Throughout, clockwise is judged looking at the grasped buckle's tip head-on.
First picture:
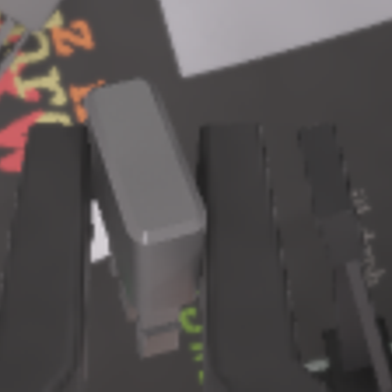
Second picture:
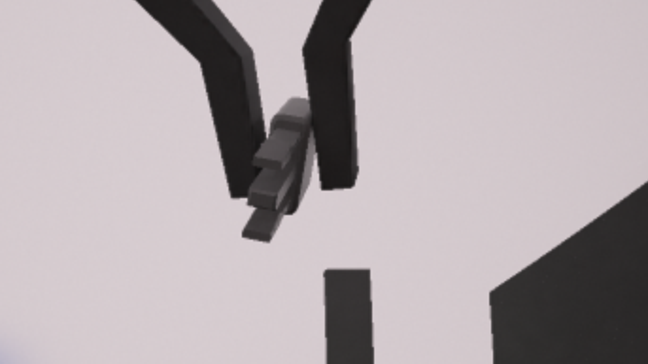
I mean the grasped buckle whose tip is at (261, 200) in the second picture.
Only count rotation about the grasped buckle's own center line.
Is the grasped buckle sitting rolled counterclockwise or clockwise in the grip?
Clockwise
